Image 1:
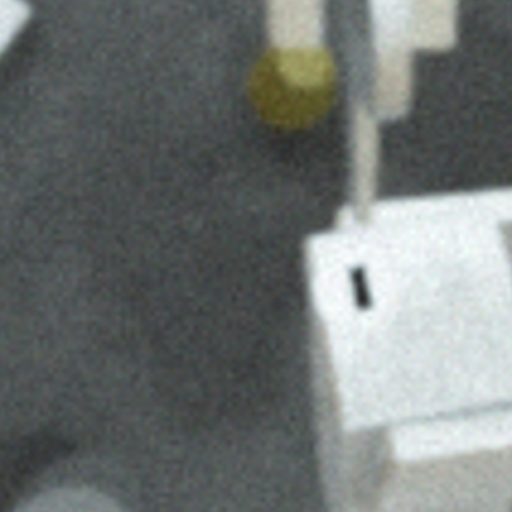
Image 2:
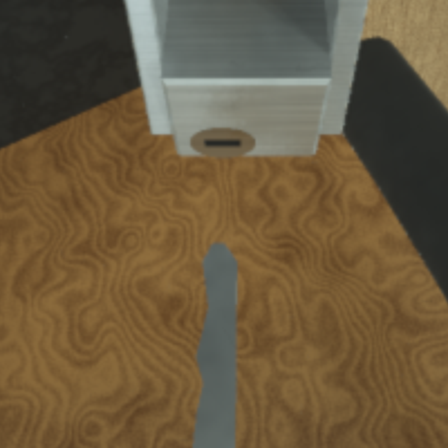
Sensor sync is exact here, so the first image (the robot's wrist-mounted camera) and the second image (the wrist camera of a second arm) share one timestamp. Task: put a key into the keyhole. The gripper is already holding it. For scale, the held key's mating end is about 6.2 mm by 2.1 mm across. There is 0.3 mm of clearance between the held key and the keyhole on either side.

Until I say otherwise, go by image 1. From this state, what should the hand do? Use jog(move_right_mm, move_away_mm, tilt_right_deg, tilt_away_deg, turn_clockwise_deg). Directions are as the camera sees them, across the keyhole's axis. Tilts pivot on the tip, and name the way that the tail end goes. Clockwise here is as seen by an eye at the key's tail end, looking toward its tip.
jog(0.1, -0.2, 0, 0, 0)
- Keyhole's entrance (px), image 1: (360,288)
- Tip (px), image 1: (360,216)
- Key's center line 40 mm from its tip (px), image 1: (362,13)
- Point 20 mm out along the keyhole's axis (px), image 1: (360,213)
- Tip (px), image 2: (218,244)
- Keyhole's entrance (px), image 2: (222,143)
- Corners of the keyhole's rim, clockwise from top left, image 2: (203,139), (241,139), (241,146), (204,146)
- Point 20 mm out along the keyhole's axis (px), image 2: (220,252)
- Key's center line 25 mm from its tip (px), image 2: (213,421)
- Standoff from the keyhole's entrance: 19 mm
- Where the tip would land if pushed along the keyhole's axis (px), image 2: (221,143)
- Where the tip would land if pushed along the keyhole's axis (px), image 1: (360,286)
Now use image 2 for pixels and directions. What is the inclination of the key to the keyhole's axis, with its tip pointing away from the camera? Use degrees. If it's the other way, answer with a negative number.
0.1
